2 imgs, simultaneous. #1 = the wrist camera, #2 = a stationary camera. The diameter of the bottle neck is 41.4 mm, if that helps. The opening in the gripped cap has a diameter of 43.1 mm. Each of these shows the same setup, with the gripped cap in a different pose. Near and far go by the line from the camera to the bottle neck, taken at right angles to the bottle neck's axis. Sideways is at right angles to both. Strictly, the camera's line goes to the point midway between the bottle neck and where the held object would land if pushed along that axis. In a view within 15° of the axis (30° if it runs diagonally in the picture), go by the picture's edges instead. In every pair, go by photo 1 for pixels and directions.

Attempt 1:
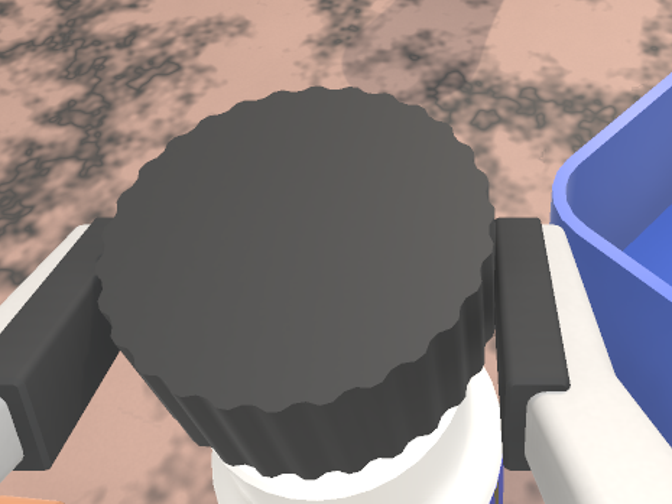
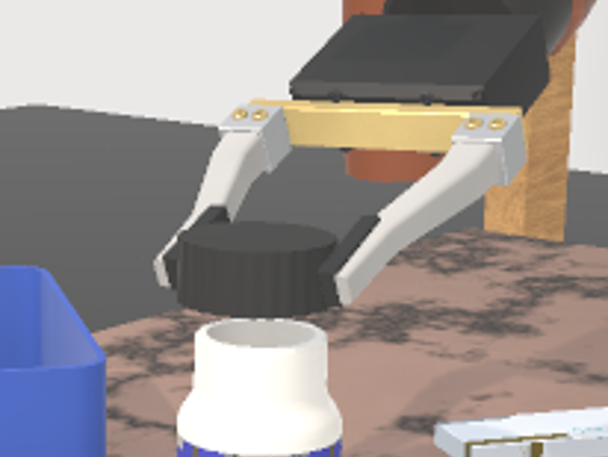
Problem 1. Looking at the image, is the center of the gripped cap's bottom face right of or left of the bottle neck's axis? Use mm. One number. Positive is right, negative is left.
1.6

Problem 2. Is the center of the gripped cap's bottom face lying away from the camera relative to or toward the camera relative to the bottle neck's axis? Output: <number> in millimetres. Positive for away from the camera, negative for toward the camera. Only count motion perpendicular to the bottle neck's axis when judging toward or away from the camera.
1.9

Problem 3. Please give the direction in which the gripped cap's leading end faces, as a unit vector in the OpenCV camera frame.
[0.04, 0.66, 0.75]

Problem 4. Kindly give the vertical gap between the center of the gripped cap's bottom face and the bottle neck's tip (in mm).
10.8 mm

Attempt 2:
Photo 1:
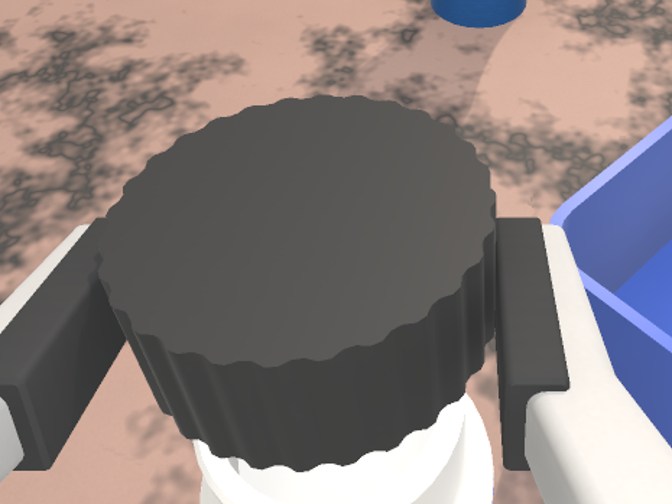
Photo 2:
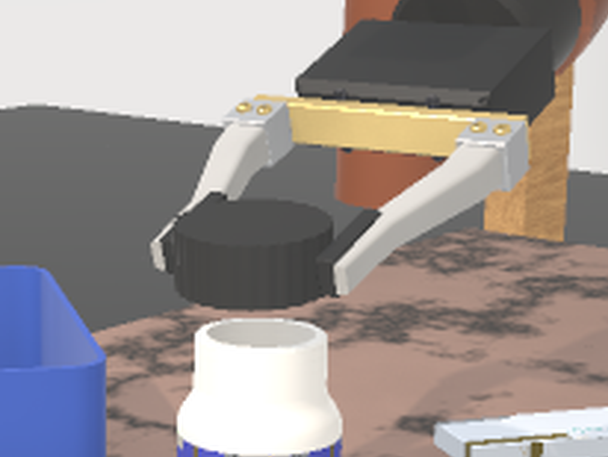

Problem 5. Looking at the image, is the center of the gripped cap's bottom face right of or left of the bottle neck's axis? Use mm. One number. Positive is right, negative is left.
1.9

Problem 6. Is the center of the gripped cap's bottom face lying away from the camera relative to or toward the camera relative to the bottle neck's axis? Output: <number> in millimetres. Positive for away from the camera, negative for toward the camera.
3.8

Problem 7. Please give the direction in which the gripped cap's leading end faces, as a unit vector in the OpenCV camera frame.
[0.03, 0.78, 0.63]

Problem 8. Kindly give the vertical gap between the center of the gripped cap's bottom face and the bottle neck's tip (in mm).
16.3 mm

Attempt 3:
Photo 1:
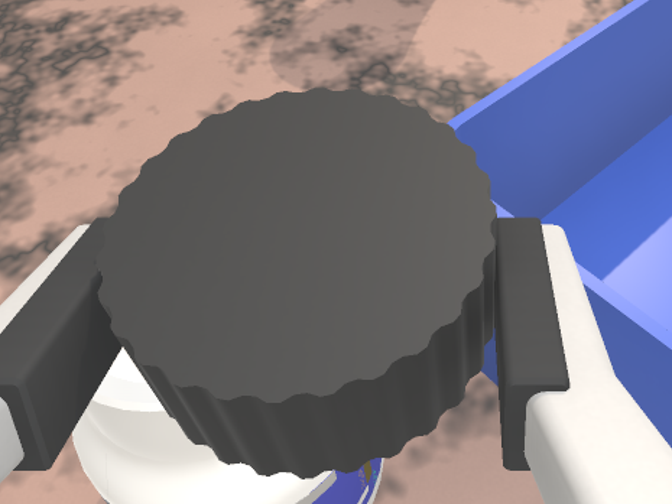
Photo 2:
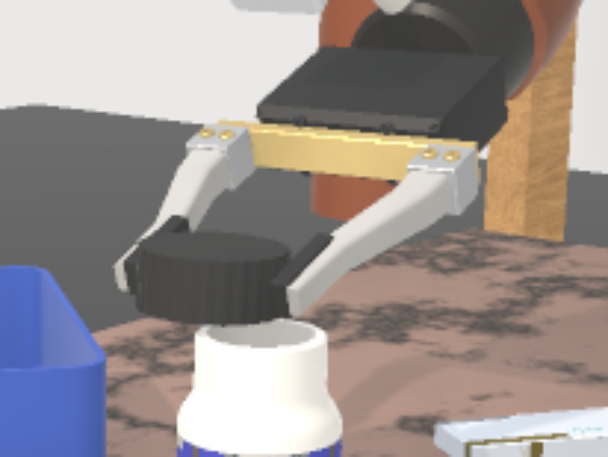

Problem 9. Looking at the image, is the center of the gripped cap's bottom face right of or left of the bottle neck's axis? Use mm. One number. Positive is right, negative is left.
17.6

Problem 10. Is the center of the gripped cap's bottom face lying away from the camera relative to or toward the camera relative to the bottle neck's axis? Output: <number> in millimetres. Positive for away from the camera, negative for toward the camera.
-15.7

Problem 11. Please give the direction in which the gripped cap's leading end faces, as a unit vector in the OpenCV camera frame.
[0.02, 0.69, 0.73]

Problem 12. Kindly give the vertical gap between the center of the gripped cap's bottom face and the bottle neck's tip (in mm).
3.6 mm

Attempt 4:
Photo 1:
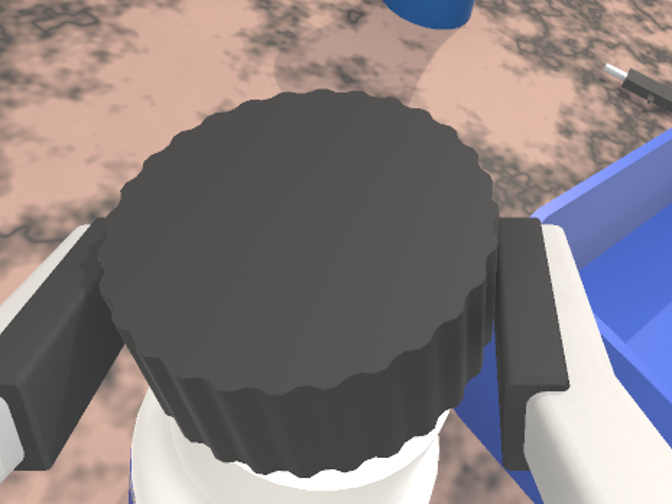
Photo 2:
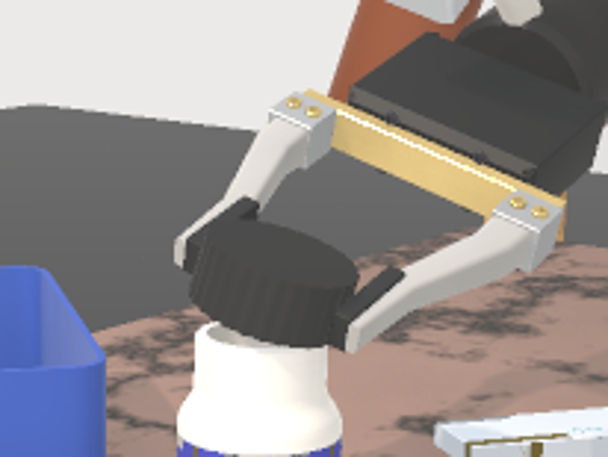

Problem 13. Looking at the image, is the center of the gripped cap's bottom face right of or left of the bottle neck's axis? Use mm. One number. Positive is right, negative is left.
-2.0

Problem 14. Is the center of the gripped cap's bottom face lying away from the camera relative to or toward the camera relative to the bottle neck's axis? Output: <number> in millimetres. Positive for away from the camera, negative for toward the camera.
1.4

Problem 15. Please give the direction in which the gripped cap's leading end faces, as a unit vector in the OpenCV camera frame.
[0.00, 0.71, 0.70]

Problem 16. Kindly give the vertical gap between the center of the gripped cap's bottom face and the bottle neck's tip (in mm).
7.5 mm
